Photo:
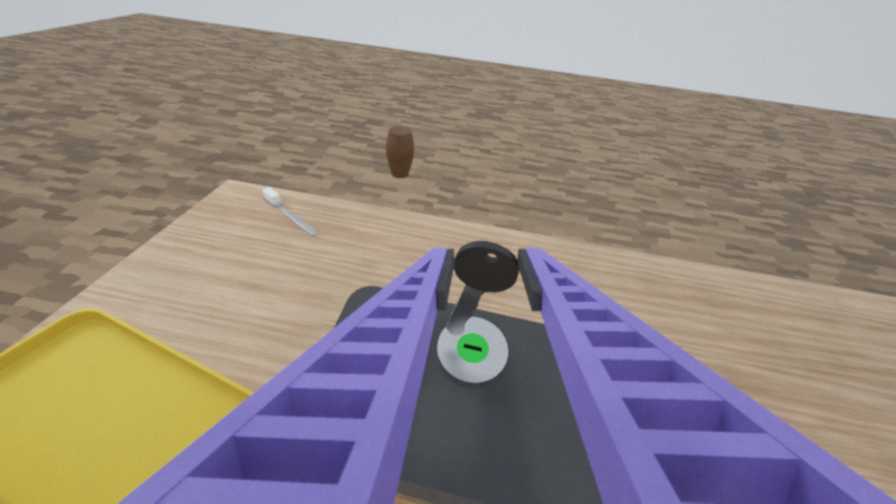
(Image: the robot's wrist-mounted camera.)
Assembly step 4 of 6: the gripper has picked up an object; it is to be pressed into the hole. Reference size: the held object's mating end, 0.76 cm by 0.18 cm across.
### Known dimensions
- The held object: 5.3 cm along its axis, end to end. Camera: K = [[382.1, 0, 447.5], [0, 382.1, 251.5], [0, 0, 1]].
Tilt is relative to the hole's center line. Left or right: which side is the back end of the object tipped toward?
Right
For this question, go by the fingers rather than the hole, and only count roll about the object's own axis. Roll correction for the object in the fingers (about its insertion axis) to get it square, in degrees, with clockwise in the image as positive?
-12°
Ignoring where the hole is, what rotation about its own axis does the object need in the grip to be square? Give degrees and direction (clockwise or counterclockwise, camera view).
12° counterclockwise
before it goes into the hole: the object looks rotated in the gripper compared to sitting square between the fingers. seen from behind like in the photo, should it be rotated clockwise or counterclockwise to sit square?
counterclockwise
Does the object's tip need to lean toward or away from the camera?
It needs to lean away from the camera.
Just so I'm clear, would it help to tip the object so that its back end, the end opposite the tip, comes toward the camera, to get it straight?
Yes
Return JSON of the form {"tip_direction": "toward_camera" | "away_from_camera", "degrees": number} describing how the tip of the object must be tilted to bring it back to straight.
{"tip_direction": "away_from_camera", "degrees": 3}
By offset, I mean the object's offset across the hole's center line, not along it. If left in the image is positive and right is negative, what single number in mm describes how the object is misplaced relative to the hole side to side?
+9 mm
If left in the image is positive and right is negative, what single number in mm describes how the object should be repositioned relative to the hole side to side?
-9 mm
